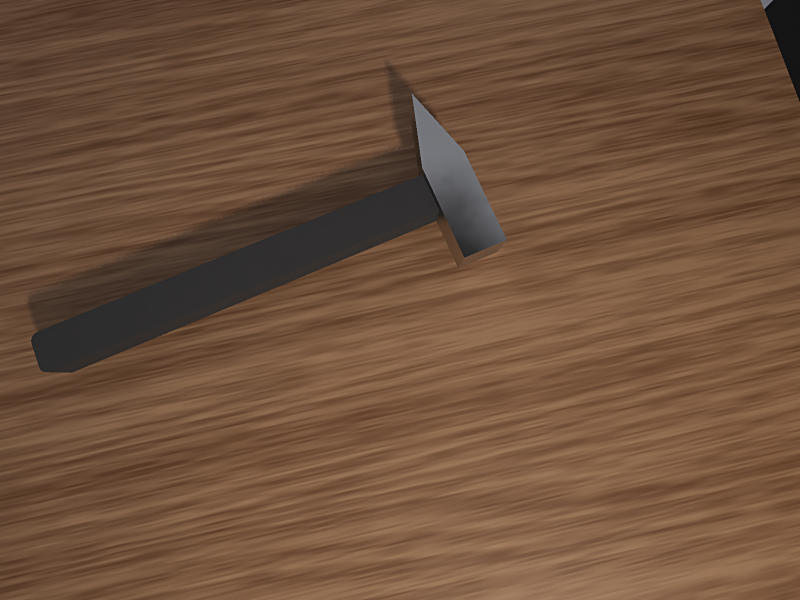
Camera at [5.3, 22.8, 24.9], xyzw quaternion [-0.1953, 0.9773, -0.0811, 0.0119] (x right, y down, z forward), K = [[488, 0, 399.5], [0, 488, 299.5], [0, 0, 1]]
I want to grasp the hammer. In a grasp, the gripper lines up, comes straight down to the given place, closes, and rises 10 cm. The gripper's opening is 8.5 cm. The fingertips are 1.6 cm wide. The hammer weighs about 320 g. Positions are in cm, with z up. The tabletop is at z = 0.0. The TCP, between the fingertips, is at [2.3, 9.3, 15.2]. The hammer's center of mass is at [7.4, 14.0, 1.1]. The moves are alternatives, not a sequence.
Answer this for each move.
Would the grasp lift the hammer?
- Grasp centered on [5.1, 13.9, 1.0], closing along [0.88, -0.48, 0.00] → No
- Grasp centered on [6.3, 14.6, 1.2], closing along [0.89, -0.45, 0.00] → Yes
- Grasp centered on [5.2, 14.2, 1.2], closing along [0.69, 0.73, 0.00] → Yes
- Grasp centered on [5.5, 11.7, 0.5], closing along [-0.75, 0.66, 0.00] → No
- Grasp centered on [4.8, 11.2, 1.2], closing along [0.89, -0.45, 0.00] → No
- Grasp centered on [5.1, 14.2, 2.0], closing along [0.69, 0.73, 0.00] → Yes
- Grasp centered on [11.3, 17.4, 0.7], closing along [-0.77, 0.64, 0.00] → Yes
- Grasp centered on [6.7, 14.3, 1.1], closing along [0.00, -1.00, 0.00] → Yes
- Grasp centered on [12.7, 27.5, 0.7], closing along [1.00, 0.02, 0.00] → No
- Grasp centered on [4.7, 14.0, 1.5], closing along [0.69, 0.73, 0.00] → Yes
